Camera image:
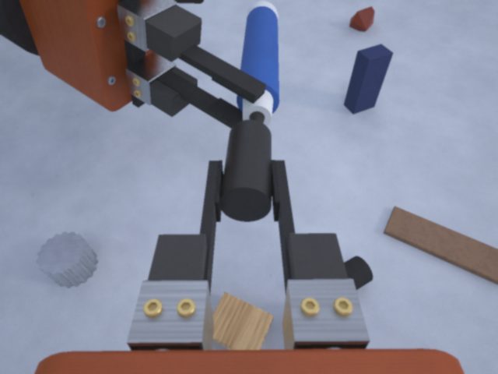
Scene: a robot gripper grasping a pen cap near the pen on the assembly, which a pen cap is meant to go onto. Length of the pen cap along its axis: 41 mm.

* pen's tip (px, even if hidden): (256, 129)
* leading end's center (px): (250, 137)
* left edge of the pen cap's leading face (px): (229, 135)
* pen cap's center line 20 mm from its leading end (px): (248, 166)
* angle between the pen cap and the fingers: 5°
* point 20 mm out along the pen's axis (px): (254, 158)
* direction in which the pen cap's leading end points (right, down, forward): [0.05, -0.72, 0.70]
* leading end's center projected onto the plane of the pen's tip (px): (251, 127)

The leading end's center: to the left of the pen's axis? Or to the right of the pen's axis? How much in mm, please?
2.6 mm left

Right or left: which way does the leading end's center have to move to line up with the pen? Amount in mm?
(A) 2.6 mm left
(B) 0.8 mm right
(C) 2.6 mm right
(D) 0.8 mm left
C

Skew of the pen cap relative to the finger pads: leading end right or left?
right

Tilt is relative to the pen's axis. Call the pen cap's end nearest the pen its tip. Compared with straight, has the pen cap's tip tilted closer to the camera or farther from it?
Farther from the camera.

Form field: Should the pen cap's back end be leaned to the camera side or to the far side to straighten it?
The back end should be leaned 2° to the far side.
